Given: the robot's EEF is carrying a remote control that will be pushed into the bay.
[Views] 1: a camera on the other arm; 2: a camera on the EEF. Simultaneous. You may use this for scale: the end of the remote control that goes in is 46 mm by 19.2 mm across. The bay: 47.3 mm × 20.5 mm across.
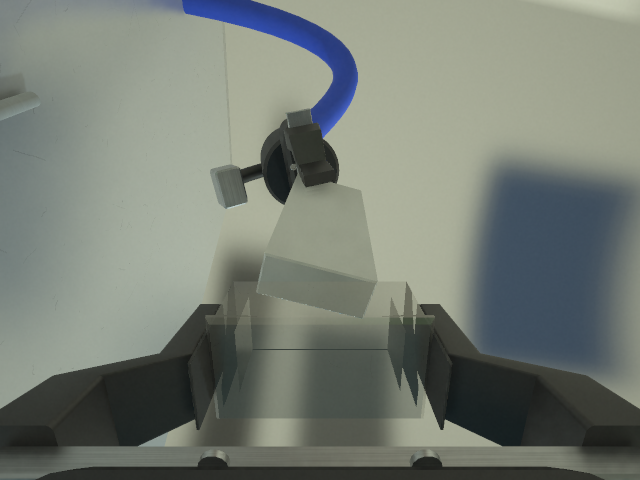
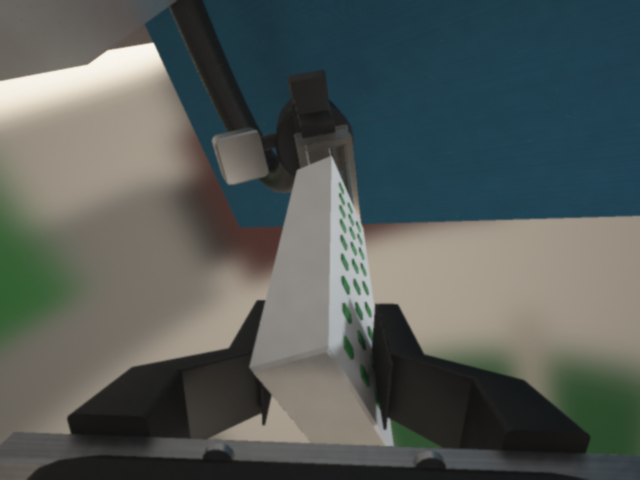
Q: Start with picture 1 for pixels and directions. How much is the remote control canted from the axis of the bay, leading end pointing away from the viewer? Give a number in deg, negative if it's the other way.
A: 7.2
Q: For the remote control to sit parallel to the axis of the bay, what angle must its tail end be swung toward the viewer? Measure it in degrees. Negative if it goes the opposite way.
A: -7.2
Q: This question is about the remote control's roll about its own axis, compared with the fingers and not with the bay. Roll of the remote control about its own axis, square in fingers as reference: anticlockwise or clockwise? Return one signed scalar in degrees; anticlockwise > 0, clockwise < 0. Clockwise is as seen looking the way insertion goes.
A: 24.2
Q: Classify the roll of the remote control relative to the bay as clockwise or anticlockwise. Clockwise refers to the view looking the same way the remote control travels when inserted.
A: anticlockwise
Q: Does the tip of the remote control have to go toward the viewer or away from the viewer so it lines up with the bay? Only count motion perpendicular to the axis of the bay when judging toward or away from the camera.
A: away
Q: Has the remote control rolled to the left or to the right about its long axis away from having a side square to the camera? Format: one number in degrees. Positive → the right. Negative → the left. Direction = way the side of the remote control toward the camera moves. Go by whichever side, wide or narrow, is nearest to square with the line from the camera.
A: 9.1
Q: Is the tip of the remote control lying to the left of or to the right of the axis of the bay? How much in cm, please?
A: 0.2 cm left
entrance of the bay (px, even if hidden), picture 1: (319, 321)
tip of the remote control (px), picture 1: (315, 288)
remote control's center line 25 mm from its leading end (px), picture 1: (318, 258)
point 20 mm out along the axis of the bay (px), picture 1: (319, 294)
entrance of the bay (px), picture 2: (331, 189)
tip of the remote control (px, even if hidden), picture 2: (331, 200)
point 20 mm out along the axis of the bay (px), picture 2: (336, 201)
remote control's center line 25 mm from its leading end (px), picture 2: (331, 223)
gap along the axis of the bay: 2.1 cm
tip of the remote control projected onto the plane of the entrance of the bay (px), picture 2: (327, 186)
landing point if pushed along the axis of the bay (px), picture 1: (314, 315)
